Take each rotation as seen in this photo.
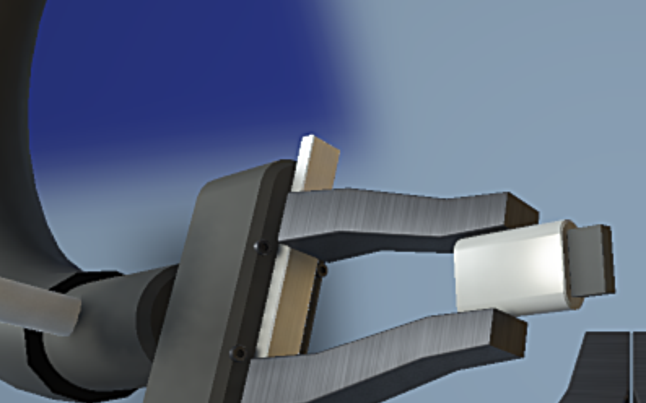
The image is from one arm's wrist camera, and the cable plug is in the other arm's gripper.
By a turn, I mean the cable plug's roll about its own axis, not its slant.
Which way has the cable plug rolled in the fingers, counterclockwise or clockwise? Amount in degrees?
15° counterclockwise
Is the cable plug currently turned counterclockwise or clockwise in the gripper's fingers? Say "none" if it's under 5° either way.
counterclockwise
